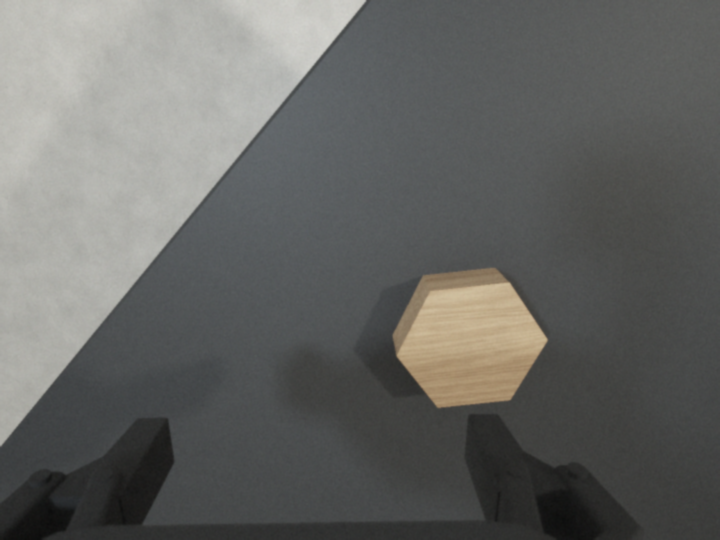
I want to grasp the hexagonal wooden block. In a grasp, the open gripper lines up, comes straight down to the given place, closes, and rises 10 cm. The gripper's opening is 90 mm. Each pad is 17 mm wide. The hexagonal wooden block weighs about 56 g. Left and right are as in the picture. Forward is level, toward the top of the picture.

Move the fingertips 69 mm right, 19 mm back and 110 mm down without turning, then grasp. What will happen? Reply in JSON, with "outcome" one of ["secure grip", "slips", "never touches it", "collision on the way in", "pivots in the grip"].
{"outcome": "secure grip"}

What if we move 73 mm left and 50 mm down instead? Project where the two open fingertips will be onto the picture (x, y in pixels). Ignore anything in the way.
[36, 360] and [259, 359]

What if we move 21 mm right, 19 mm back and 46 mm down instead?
[270, 404] and [486, 402]

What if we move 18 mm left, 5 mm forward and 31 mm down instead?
[150, 372] and [397, 369]

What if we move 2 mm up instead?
[169, 445] and [467, 441]
